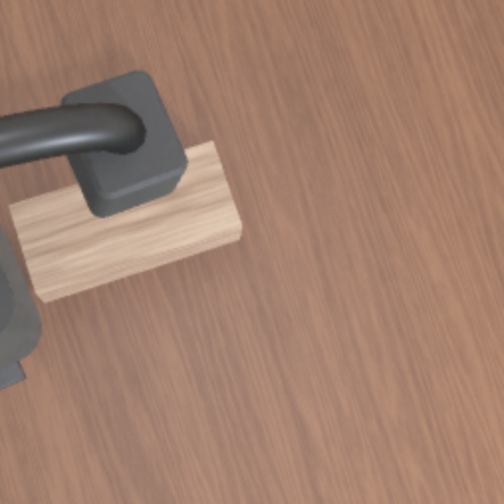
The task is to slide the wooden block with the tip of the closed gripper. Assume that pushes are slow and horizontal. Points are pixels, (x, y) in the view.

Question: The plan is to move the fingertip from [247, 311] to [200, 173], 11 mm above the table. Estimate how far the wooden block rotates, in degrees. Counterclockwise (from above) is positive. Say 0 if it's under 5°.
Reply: 39
